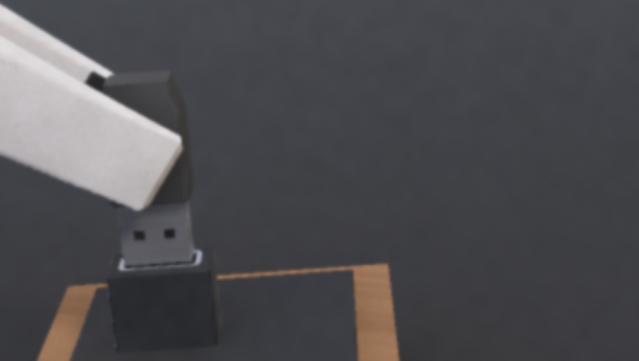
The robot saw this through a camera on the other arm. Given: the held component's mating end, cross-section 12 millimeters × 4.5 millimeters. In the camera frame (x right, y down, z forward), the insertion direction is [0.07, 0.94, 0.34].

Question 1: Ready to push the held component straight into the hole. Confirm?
Yes. It's lined up and straight, so slide it straight in.
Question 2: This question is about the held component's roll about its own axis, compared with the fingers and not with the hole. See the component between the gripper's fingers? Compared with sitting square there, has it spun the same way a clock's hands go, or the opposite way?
It has spun the same way as a clock's hands, by 12.1°.
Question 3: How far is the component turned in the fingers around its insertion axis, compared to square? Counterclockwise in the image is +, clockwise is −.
-12.1°
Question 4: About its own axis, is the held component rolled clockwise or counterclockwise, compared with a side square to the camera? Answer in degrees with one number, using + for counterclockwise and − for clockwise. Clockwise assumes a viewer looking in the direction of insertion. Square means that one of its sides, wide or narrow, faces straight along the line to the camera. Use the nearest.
-9.0
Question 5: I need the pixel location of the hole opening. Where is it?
(160, 260)
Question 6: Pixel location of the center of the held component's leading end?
(159, 259)
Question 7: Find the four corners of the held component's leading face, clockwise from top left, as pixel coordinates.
(127, 256), (194, 252), (192, 262), (124, 267)
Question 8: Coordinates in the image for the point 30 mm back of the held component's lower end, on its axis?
(139, 97)
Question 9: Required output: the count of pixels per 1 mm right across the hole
5.7
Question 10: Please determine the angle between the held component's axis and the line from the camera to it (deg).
67.6°
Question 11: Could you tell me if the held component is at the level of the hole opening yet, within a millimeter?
yes
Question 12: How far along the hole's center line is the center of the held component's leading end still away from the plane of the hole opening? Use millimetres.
0.2 mm
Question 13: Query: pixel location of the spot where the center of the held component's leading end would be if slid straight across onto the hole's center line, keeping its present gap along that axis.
(160, 259)
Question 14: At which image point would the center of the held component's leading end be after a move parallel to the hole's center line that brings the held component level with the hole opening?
(159, 260)
